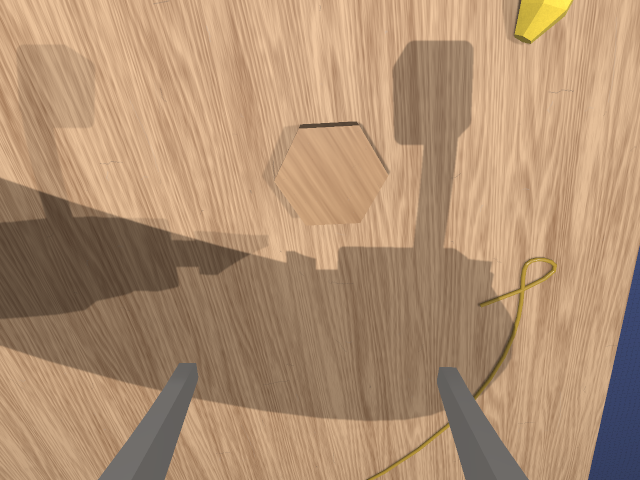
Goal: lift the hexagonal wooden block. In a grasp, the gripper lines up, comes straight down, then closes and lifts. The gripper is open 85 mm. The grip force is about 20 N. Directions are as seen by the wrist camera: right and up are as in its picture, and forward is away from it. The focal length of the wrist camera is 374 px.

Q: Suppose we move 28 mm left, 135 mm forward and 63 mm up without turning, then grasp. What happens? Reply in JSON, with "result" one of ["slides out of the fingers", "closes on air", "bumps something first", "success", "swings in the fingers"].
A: {"result": "bumps something first"}
